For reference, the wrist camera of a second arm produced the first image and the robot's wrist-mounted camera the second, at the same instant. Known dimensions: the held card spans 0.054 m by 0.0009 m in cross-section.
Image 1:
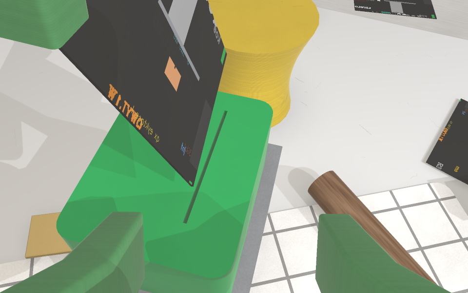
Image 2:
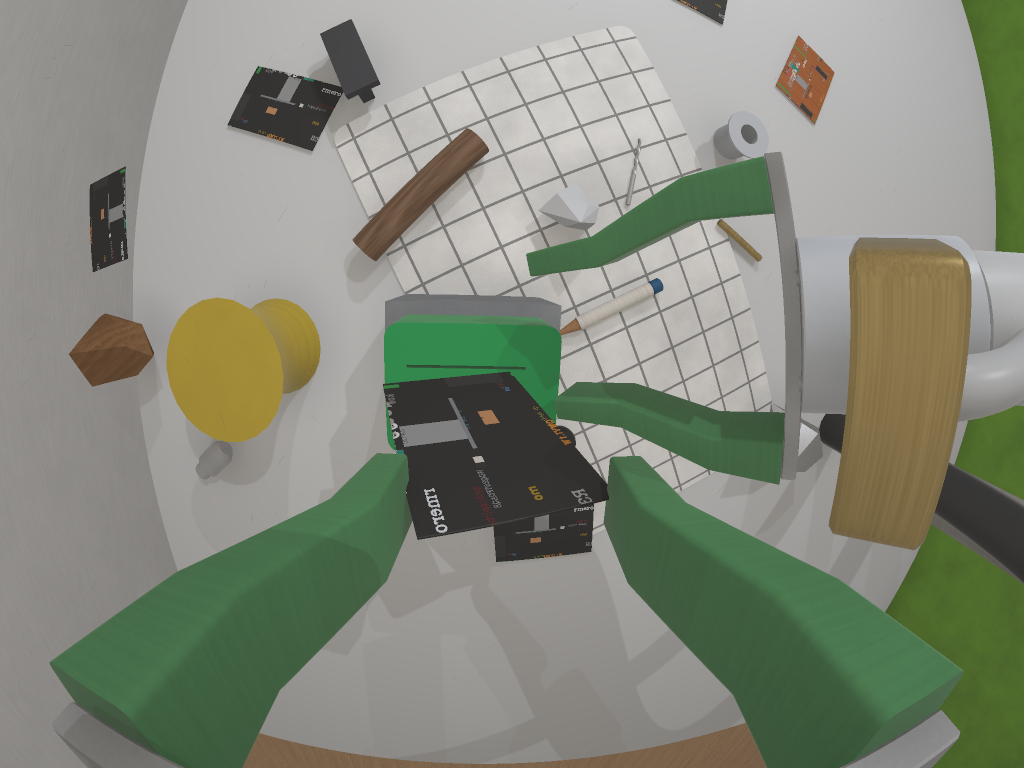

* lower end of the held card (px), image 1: [210, 115]
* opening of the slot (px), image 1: [207, 160]
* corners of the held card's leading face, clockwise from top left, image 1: [224, 57], [226, 57], [194, 183], [192, 182]
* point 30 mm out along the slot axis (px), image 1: [205, 108]
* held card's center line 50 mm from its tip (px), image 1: [157, 18]
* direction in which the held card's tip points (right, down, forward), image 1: [0.20, 0.41, 0.89]
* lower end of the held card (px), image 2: [448, 378]
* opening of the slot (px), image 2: [466, 367]
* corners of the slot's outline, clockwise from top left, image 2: [408, 364], [523, 366], [523, 369], [408, 367]
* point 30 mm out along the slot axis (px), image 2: [465, 384]
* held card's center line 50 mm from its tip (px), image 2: [483, 443]
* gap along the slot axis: 18.1 mm
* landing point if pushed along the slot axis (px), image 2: [450, 368]
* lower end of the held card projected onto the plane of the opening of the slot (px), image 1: [210, 146]

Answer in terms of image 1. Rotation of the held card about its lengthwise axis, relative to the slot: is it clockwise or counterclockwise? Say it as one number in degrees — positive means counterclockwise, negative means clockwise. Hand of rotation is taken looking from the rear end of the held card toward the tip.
2

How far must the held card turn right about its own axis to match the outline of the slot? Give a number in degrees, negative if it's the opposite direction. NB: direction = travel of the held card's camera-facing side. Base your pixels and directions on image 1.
-2

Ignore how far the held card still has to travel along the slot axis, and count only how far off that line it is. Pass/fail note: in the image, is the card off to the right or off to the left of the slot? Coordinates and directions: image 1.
Off to the right

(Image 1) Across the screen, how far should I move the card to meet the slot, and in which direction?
1.5 mm to the left

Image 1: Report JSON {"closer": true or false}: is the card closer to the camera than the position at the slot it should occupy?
{"closer": false}

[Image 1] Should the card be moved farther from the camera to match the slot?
No

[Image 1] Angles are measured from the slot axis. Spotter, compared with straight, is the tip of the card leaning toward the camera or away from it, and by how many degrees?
Away from the camera, 12°

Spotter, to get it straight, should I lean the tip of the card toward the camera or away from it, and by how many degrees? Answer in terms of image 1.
Toward the camera, 12°

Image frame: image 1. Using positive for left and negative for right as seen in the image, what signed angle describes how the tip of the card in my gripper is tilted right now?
-14°

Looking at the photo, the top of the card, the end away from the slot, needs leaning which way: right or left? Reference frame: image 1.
right
